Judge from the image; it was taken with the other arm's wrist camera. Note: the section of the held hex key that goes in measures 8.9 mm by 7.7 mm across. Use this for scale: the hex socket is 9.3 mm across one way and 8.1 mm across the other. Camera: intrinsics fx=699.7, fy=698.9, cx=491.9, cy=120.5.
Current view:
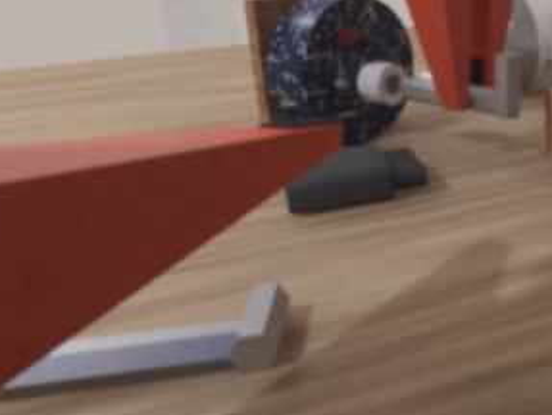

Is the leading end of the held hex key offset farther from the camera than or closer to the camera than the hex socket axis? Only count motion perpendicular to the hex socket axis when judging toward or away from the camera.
Closer
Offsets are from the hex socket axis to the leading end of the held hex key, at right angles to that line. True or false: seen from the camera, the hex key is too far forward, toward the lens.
True
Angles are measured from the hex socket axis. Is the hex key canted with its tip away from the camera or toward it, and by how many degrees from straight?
Tip toward the camera, 2°
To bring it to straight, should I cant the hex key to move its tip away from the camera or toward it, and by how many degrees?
Tip away from the camera, 2°
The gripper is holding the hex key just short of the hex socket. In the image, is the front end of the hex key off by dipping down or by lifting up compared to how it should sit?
up
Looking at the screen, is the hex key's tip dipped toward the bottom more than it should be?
No
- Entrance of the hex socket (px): (393, 84)
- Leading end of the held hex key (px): (405, 88)
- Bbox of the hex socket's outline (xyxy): [385, 73, 401, 95]
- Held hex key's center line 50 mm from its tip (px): (514, 104)
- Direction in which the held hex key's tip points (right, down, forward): [-0.80, -0.14, 0.58]
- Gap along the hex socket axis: 11 mm
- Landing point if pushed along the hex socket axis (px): (385, 85)
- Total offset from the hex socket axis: 4 mm
